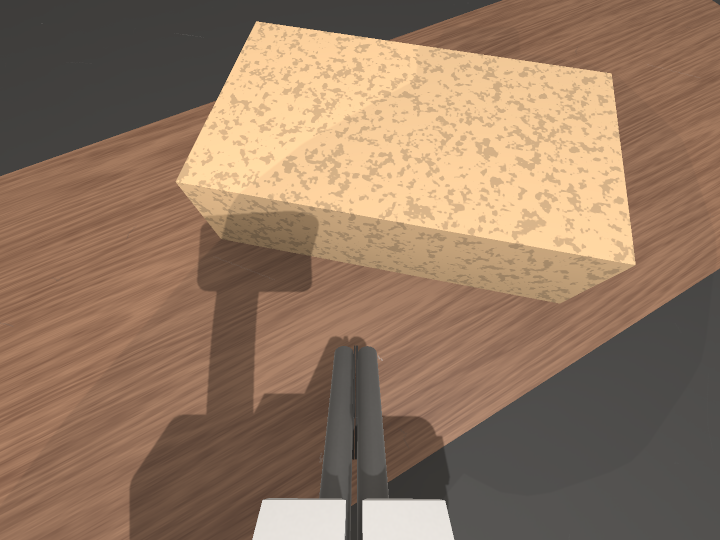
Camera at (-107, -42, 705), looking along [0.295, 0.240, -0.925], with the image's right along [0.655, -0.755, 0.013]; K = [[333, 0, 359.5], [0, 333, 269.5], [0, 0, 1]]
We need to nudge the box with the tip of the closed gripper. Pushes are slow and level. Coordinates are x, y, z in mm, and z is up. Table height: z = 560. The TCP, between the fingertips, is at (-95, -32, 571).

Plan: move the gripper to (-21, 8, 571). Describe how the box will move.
It slides along with almost no turn.

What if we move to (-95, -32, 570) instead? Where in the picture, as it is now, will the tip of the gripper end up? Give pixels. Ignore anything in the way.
(355, 364)

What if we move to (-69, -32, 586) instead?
(401, 304)

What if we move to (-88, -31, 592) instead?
(368, 338)
